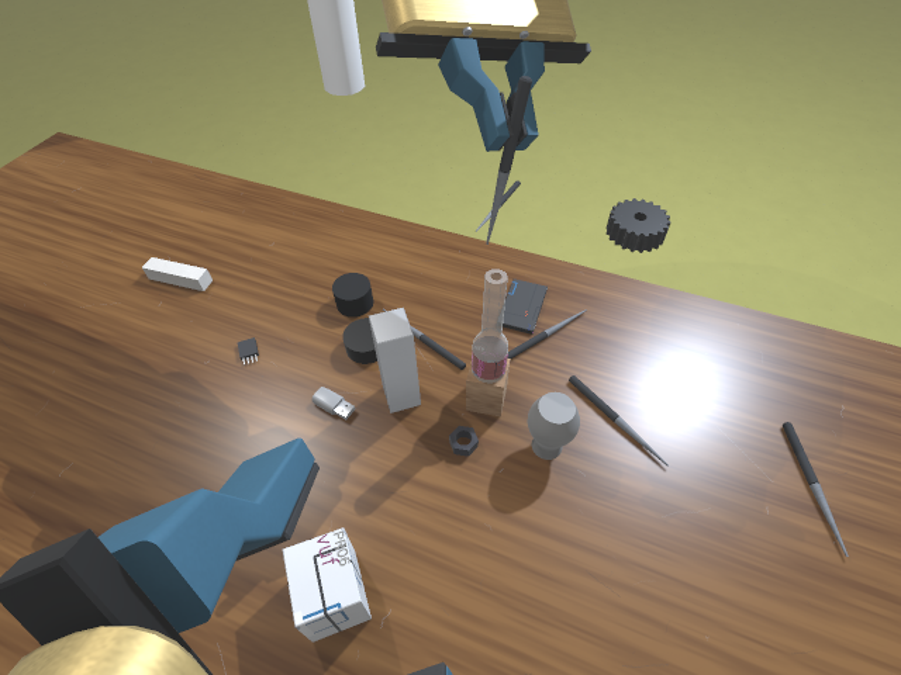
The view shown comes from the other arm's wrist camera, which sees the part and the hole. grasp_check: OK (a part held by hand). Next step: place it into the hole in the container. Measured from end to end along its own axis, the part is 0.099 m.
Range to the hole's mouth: 33.9 cm

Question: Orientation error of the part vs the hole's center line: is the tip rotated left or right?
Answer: Left

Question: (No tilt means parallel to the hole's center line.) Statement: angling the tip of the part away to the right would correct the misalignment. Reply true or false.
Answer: true
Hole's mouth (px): [496, 276]
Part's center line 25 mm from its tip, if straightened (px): [489, 209]
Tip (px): [487, 244]

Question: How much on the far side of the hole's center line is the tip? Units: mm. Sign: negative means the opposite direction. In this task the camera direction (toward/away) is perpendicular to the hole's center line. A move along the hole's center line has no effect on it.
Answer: +12

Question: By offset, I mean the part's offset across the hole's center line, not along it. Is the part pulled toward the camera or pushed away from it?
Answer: pushed
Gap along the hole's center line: 16 mm

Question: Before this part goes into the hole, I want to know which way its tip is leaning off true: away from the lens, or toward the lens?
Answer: Toward the lens
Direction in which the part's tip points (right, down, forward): [-0.15, 0.71, 0.69]
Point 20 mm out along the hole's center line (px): [498, 251]
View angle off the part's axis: 57.2°
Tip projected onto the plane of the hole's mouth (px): [485, 263]
